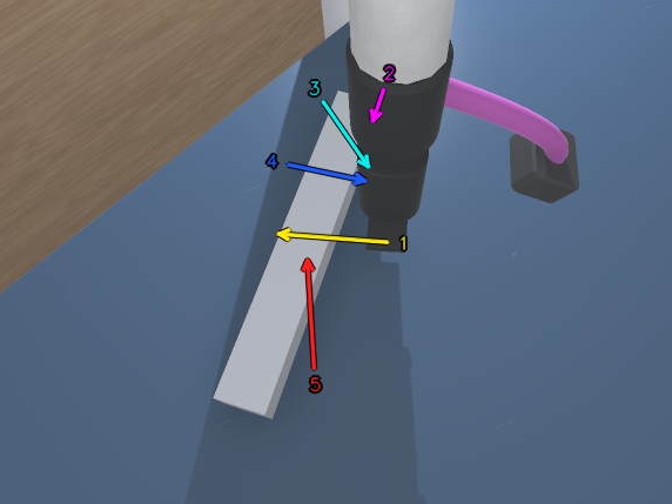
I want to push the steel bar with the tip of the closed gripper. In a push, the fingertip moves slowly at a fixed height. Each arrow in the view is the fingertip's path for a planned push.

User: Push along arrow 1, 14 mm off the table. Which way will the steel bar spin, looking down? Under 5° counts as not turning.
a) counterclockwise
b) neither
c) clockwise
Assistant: a
